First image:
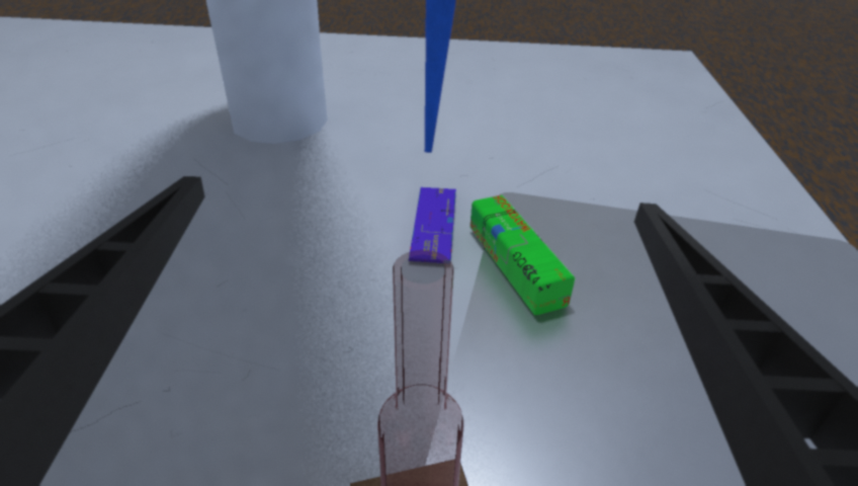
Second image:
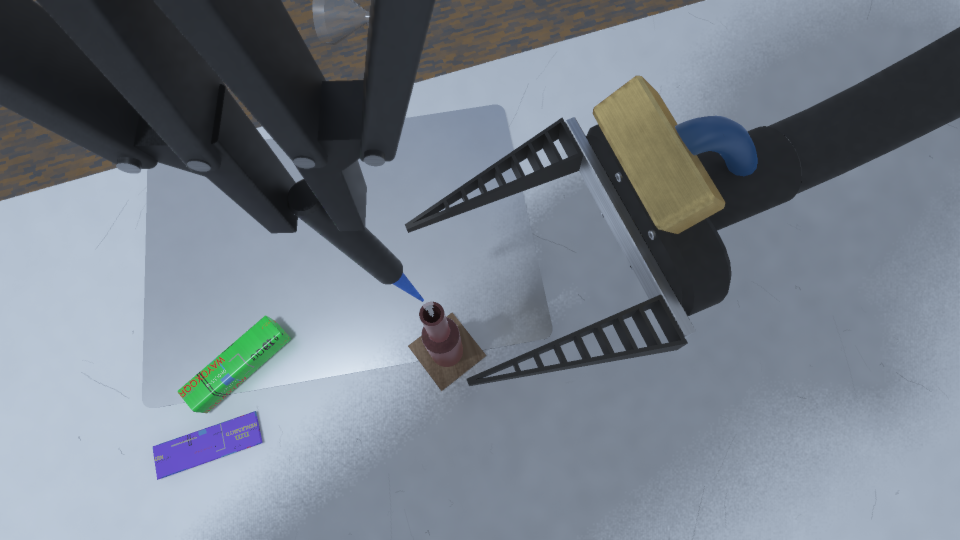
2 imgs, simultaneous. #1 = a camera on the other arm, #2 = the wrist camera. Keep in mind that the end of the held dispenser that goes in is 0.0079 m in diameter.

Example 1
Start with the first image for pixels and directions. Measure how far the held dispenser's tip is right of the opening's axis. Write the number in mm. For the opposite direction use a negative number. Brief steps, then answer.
Bottom at [428, 151], opening at [423, 268]
Gap along the axis ≈ 28.8 mm
Pushed straight in, it lands at [425, 264]
Its miss has a component of 2.5 px right
Scale that way ≈ 4.43 px/mm
Offset = 2.5 / 4.43 = 0.6 mm
Answer: 0.6

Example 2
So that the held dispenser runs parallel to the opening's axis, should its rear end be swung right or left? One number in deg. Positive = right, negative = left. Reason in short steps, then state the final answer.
Bottom at [428, 151]
20 mm back along its center line: [437, 45]
If it were straight, that would be at [430, 49]
The difference has a component of 7.0 px right
At about 5.66 px/mm, that's 7.0 / 5.66 = 1.2 mm
Its rear end leans asin(1.2 / 20) = 3° that way, so its bottom points left
Answer: -3

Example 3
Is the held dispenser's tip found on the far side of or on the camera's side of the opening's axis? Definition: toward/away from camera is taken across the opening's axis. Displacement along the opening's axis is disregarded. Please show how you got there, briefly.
The first image: bottom at [428, 151], opening at [423, 268]
The second image: bottom at [422, 300], opening at [431, 313]
Let g be the gap along the axis, d the offset away from the first image's camera, and s the offset to the right in the first image
s ≈ 0.6 mm
In the first image it looks 23.0 mm out along the axis: 0.76 g + 0.65 d = 23.0
In the second image it looks -1.6 mm across the axis (right is positive): -1.0 d = -1.6
Solving: g = 28.9 mm, d = 1.6 mm
Answer: Far side

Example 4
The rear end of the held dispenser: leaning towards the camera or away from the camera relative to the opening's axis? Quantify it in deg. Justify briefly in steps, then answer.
If it were straight, the held dispenser would be seen about 61° from end-on
It's seen about 71° from end-on
Its rear end leans 71 - 61 = 10° away from the camera, so its bottom points towards the camera
Answer: Away, 10°
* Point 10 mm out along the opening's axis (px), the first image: [423, 233]
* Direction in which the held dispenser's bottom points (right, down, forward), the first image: [-0.09, 0.88, 0.47]
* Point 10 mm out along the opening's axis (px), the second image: [429, 309]
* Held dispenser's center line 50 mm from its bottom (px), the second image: [387, 269]
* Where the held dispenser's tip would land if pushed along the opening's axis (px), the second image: [428, 313]
